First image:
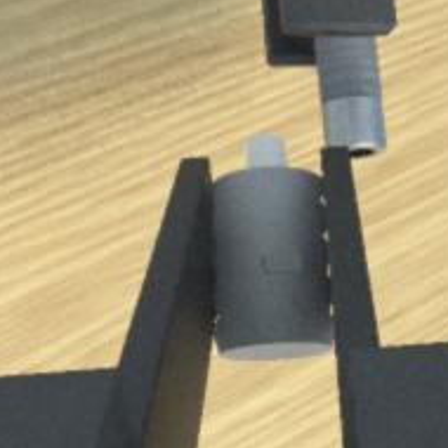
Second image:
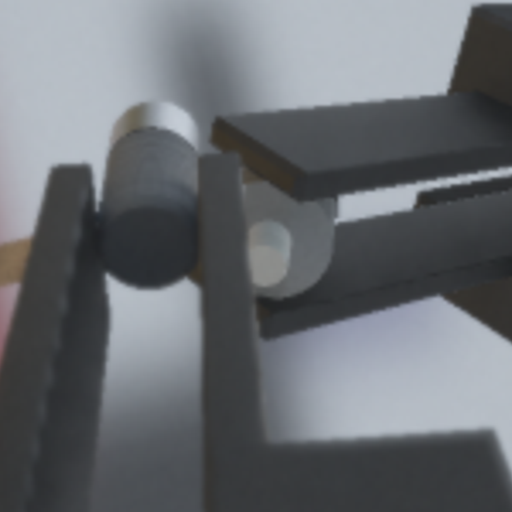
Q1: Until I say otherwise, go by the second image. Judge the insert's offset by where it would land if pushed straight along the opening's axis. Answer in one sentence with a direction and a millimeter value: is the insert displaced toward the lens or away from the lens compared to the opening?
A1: It is displaced 15.7 mm away from the lens.
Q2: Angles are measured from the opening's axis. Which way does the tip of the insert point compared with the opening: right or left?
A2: Left
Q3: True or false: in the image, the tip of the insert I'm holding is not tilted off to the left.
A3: False
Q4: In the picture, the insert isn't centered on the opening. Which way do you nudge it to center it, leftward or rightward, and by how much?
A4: Leftward, 11.3 mm
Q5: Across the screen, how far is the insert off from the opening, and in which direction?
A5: 11.3 mm to the right
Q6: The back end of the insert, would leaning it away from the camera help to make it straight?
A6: No
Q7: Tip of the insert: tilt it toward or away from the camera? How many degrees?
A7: Away, 2.7°
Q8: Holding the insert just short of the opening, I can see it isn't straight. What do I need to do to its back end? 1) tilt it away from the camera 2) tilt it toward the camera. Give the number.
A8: 2
